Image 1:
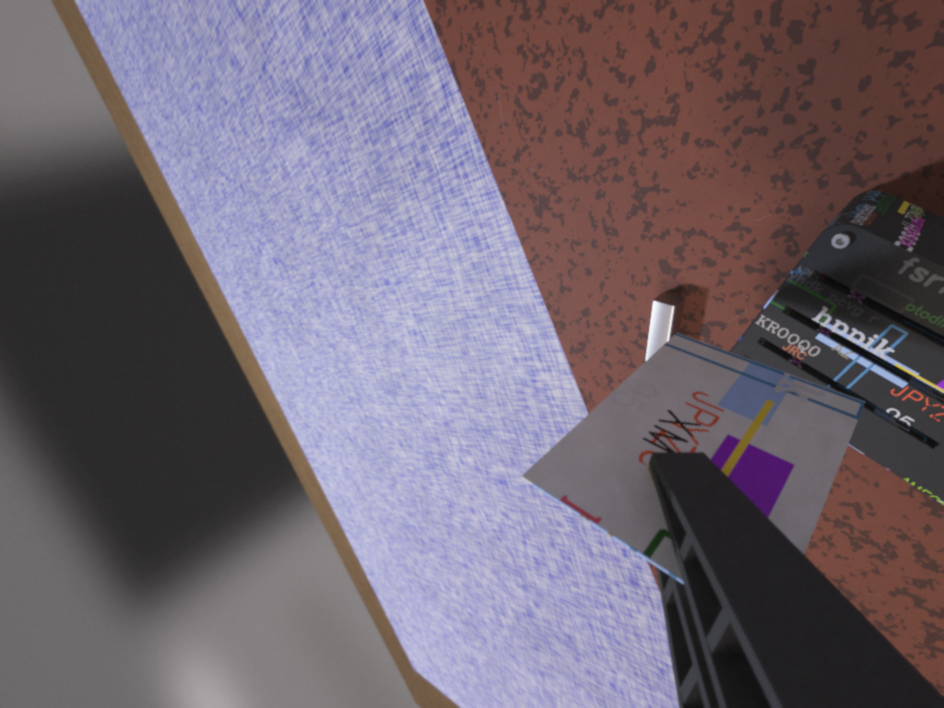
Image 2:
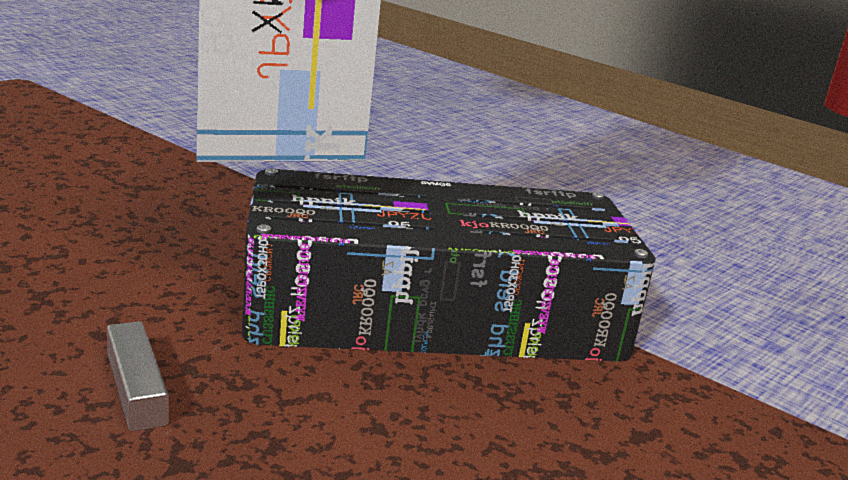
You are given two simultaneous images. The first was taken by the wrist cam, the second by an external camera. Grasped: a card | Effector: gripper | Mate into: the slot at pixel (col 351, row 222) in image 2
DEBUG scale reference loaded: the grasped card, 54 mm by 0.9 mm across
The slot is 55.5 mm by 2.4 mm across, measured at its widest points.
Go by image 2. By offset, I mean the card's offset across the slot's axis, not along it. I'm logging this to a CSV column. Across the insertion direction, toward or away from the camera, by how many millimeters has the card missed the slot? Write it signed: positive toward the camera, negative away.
-3
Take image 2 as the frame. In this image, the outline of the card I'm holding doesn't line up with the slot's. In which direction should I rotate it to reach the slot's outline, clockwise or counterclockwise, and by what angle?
Clockwise, 15°.
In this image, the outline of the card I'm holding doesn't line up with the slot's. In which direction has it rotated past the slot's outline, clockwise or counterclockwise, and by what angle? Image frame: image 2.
Counterclockwise, 15°.
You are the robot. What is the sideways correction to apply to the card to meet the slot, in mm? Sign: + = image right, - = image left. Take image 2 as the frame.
+23 mm
